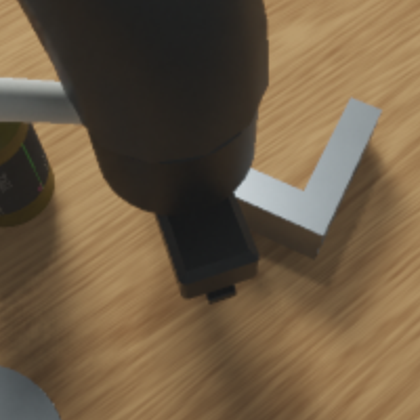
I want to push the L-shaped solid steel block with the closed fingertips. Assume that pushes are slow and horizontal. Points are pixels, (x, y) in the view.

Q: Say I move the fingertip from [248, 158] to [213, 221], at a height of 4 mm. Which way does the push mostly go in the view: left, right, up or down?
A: down

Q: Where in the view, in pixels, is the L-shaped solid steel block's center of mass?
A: [297, 185]

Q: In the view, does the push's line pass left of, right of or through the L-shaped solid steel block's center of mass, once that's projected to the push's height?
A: Left of it

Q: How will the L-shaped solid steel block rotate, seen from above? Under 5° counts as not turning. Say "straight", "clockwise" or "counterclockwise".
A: counterclockwise
